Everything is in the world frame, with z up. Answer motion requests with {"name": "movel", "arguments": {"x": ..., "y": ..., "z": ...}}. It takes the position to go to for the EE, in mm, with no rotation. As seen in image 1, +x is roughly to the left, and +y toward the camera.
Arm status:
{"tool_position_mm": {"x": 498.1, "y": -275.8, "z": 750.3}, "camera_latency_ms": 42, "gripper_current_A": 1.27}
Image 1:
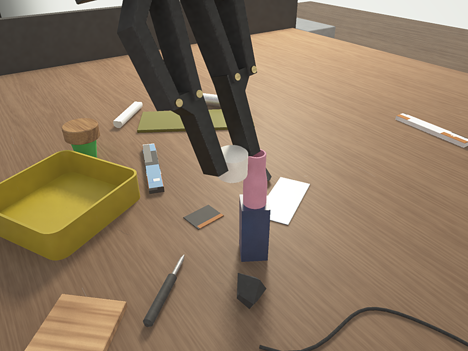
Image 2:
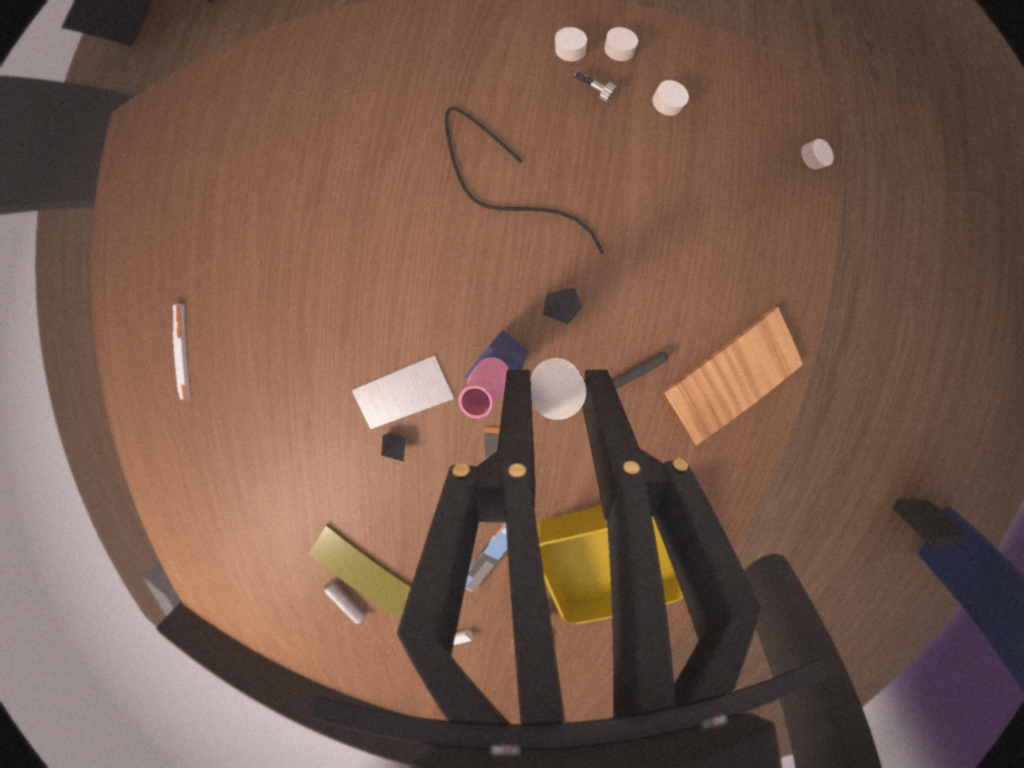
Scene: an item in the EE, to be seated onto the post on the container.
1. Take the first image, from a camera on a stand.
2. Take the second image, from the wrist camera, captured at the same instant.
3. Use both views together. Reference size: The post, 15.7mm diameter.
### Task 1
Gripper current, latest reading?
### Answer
1.27 A
